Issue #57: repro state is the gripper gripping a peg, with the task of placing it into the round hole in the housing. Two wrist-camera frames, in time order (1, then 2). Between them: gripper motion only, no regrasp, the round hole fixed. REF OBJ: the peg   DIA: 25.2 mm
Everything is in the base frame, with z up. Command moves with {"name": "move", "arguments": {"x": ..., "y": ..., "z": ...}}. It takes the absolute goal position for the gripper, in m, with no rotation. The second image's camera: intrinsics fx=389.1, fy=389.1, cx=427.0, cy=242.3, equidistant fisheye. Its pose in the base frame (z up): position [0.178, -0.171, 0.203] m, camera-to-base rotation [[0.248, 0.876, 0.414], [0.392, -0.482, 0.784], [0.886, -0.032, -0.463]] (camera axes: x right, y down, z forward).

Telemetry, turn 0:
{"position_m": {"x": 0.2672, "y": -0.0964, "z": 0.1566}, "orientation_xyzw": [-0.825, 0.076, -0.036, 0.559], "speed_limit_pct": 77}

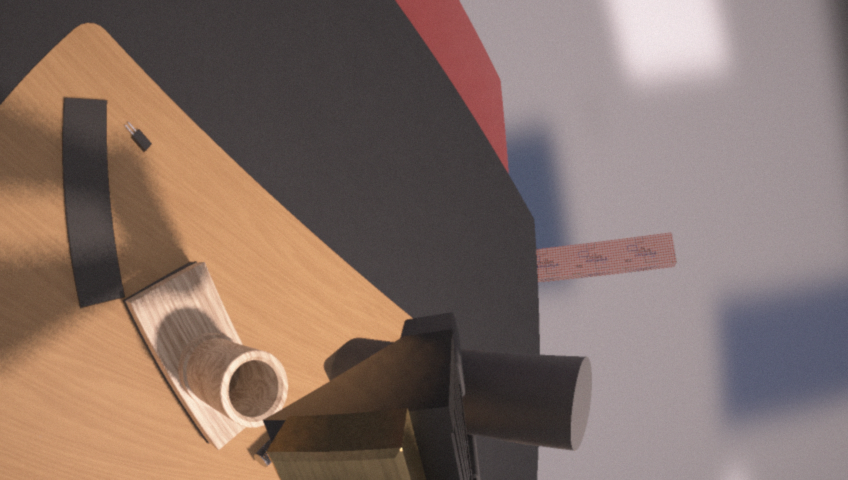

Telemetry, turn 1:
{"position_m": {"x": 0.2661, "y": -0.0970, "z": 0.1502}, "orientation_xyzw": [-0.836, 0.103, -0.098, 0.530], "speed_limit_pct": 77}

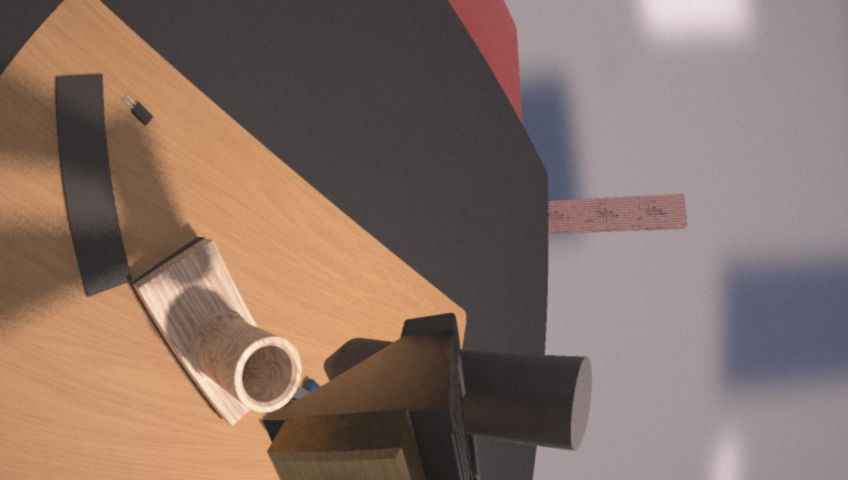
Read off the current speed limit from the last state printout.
77%
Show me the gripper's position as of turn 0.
{"x": 0.2672, "y": -0.0964, "z": 0.1566}
